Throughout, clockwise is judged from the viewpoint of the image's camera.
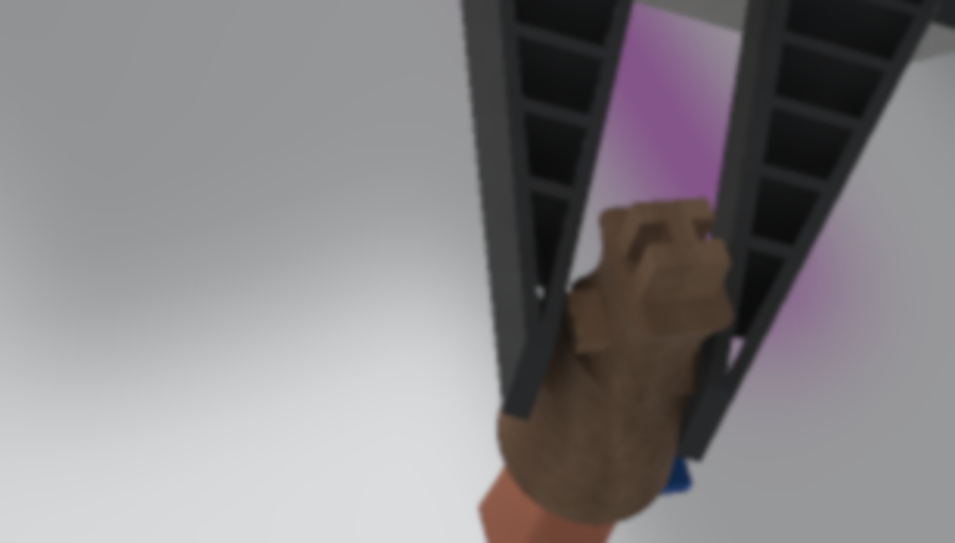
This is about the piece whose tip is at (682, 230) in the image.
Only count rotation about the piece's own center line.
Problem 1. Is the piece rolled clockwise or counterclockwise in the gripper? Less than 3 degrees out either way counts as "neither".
counterclockwise
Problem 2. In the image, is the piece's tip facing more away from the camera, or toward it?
toward
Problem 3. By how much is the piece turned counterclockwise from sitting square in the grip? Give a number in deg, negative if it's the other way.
25
